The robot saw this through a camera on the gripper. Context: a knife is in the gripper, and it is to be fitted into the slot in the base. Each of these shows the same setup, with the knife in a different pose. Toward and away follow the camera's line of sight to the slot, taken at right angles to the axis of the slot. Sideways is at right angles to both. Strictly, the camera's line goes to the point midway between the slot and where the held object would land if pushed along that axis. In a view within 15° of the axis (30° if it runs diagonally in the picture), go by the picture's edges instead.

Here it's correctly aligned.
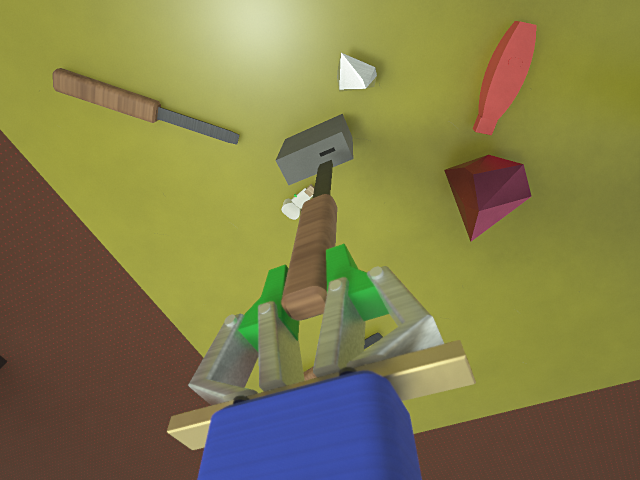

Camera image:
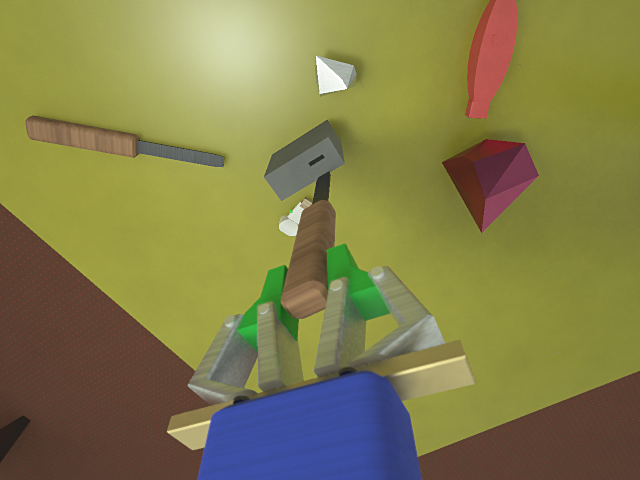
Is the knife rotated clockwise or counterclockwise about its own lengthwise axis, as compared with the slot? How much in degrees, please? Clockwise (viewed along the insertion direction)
Clockwise, 1°

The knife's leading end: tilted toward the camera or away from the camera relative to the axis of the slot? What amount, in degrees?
Away, 2°

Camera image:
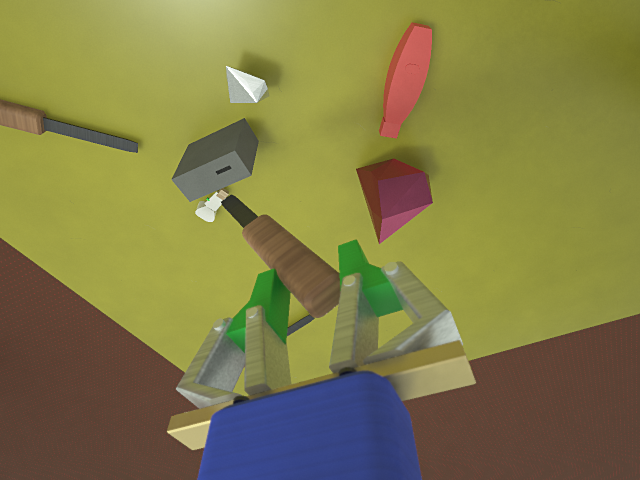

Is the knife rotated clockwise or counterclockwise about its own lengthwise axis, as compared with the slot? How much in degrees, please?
0°

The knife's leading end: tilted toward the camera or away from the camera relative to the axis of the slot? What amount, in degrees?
Away, 27°

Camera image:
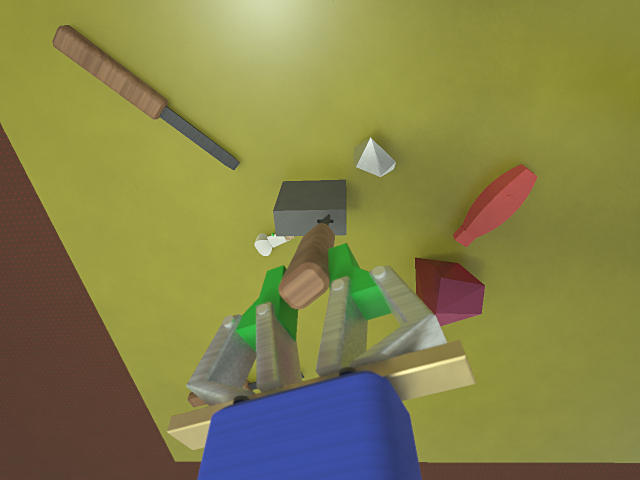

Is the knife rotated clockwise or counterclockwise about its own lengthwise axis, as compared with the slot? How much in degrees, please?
Counterclockwise, 38°

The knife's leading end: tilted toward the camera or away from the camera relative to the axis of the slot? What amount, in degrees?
Away, 19°

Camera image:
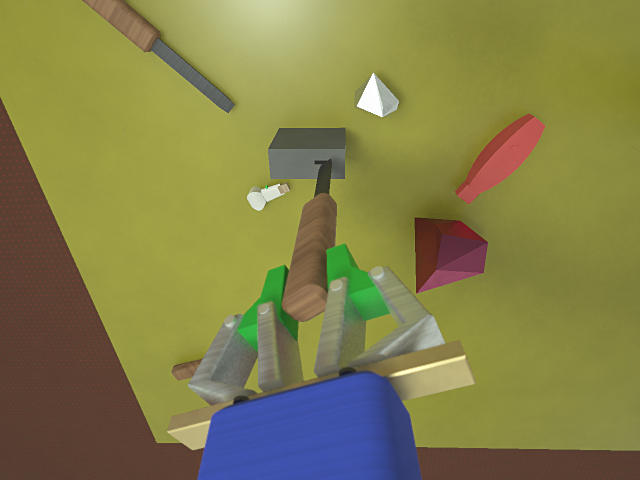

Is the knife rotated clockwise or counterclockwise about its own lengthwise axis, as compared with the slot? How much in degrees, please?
Counterclockwise, 38°

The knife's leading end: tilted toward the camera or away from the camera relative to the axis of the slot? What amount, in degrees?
0°

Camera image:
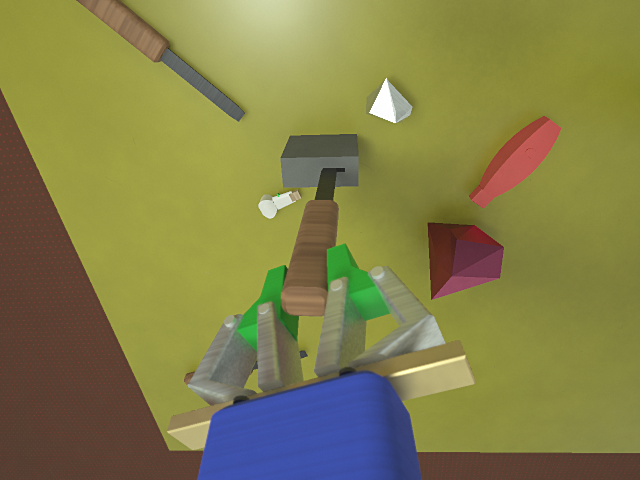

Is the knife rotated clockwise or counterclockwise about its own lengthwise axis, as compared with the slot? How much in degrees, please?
Clockwise, 2°

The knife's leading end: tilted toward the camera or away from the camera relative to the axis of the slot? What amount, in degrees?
Away, 2°

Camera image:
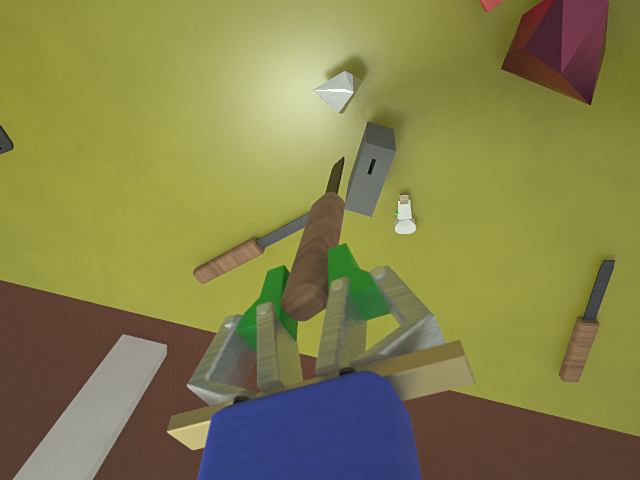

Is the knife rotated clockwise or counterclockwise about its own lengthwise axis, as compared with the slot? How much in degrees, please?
Clockwise, 31°

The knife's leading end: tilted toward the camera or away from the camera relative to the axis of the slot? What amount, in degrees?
0°
